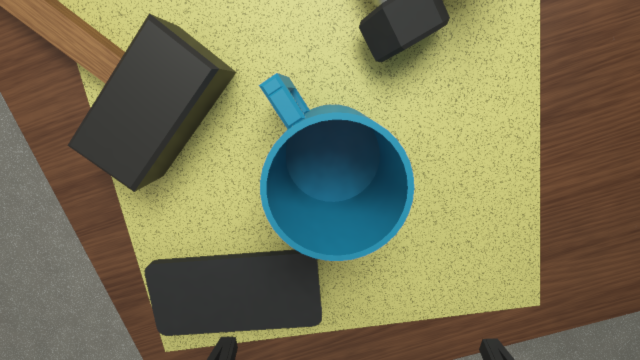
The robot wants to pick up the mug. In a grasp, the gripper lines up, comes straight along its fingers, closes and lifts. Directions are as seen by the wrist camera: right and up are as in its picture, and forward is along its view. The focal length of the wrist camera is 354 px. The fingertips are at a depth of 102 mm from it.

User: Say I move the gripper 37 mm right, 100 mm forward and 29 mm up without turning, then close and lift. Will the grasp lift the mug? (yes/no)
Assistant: yes
